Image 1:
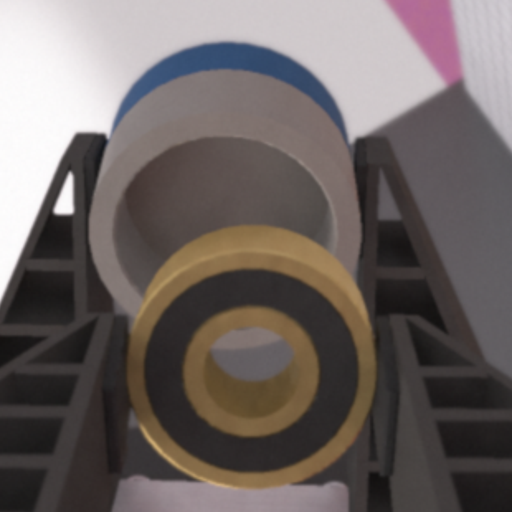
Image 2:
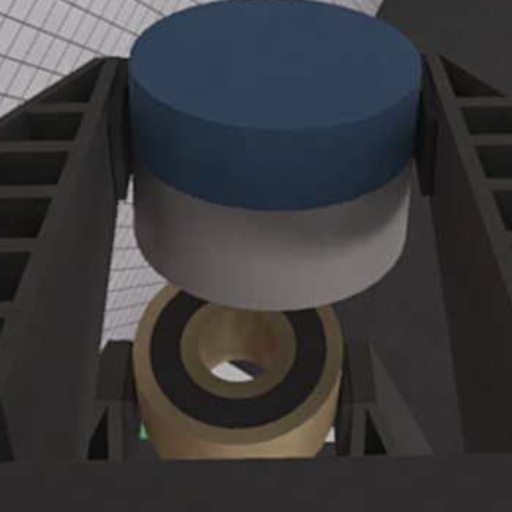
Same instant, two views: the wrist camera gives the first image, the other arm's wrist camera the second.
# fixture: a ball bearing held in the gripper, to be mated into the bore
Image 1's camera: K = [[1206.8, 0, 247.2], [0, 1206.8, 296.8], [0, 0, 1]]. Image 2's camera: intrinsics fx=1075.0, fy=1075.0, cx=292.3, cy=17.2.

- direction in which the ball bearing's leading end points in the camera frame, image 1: [0.02, -0.26, 0.97]
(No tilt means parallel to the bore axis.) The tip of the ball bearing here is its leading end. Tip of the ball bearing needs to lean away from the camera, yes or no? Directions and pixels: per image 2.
Yes
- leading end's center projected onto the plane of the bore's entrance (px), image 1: [253, 266]
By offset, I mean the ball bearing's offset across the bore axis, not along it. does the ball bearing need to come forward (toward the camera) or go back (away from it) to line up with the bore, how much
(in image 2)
back, 4.3 mm
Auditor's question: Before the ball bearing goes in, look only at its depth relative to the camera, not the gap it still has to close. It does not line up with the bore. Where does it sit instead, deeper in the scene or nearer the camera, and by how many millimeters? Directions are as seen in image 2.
Nearer the camera, 4.3 mm
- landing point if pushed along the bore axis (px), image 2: [240, 240]
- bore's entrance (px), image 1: [225, 237]
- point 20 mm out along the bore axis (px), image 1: [220, 324]
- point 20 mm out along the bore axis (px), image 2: [265, 341]
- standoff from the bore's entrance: 16.7 mm
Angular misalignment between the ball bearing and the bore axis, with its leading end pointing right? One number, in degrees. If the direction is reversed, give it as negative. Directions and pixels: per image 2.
-0.4
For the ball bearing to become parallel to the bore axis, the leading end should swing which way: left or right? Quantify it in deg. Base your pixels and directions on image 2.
0.4 degrees right
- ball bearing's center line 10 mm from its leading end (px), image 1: [251, 365]
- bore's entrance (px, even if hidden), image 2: [269, 220]
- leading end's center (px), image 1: [252, 339]
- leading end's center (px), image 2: [238, 344]
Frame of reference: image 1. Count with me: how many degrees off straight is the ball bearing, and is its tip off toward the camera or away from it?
17.3 degrees, away from the camera.
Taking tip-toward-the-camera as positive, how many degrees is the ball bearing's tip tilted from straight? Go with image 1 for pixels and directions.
-17.3 degrees
